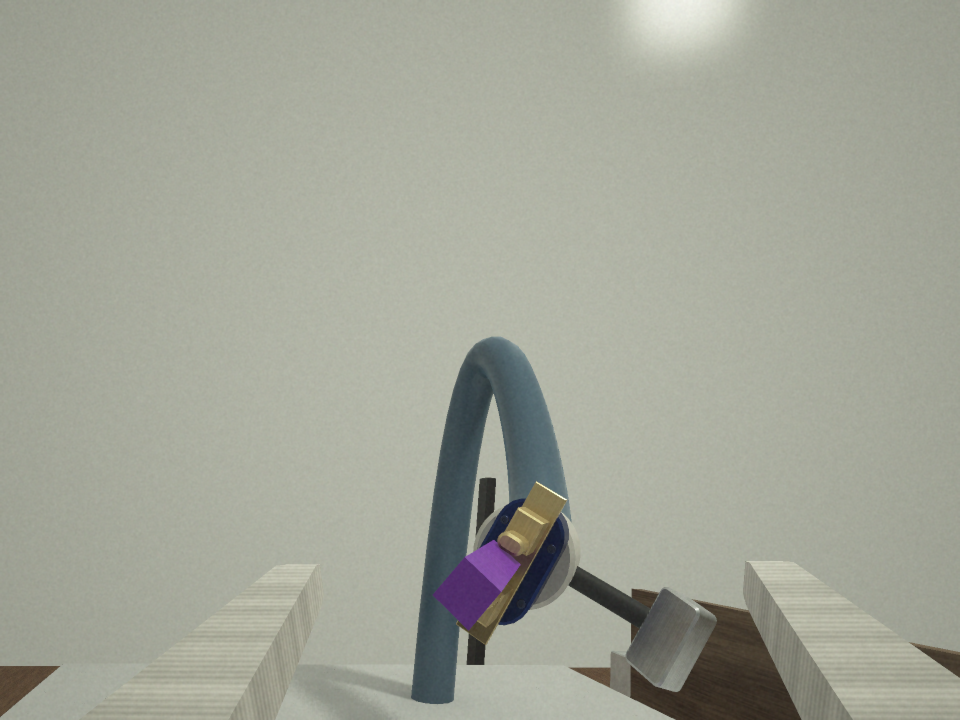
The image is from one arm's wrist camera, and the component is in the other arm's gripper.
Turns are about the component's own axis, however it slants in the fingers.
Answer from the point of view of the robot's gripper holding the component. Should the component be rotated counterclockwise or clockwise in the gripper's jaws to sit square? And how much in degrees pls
10.8° clockwise

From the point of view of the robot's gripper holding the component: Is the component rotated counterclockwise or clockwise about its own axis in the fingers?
counterclockwise

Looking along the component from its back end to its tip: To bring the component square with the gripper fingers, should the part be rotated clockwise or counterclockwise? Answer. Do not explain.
clockwise
